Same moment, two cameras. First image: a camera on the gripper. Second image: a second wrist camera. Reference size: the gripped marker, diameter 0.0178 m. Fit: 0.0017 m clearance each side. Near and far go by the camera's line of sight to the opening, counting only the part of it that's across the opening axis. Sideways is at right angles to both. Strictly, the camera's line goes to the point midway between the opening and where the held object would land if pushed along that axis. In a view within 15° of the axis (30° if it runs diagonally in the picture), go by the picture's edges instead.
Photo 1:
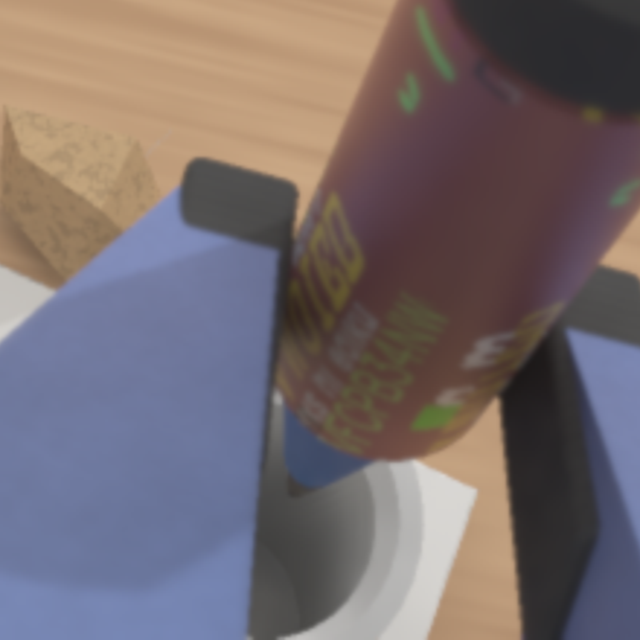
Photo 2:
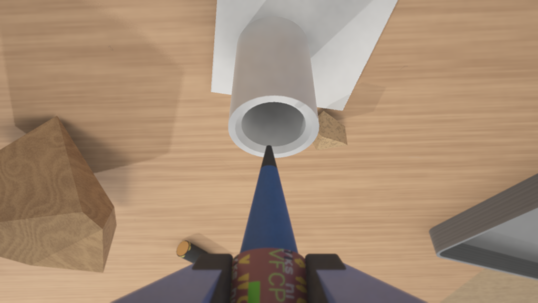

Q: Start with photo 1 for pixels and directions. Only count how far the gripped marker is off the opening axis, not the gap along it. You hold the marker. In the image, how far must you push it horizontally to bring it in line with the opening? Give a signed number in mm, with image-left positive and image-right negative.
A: +1 mm
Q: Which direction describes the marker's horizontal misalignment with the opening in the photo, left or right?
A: Right
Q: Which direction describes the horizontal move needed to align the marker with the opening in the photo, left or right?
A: Left
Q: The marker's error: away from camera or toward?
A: Away from the camera.
